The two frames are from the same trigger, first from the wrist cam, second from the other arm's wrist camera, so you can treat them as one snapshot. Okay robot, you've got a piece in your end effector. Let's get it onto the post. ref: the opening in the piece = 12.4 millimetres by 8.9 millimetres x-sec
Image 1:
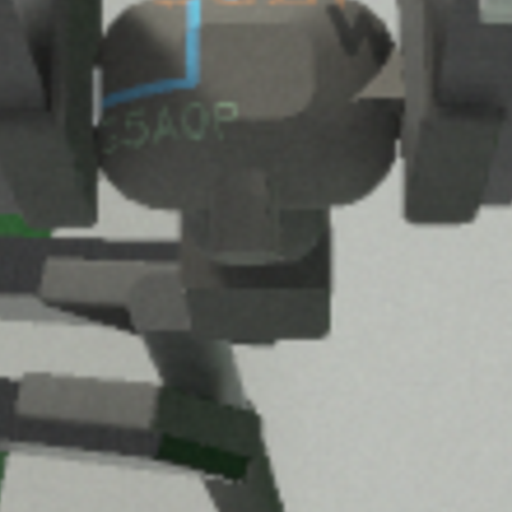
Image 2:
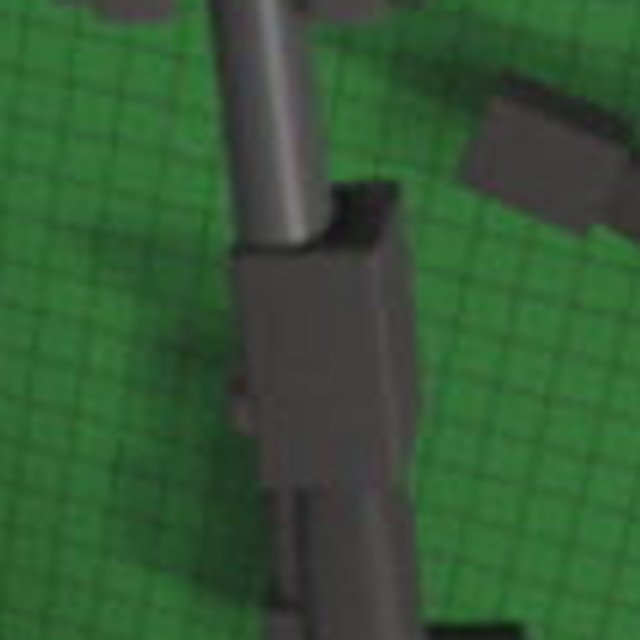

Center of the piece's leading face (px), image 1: (260, 287)
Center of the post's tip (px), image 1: (171, 301)
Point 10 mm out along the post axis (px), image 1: (163, 278)
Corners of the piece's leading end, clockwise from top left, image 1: (191, 235), (327, 234), (329, 339), (191, 340)
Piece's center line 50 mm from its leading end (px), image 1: (249, 146)
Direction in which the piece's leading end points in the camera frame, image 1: [0.02, 0.31, 0.95]
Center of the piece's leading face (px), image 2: (317, 214)
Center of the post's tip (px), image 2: (283, 220)
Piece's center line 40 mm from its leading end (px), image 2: (362, 600)
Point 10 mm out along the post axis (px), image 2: (296, 329)
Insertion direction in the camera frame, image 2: [-0.11, -0.96, -0.26]
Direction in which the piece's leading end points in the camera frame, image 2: [-0.11, -0.95, -0.29]
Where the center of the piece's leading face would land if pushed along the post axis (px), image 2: (313, 176)
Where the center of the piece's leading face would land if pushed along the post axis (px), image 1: (261, 295)
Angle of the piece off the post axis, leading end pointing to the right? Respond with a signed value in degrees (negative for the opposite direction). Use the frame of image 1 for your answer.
-2
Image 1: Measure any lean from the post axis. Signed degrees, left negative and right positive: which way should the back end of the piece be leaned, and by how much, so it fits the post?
-2°
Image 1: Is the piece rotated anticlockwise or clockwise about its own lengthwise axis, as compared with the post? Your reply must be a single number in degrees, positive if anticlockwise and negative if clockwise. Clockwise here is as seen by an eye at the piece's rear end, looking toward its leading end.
1
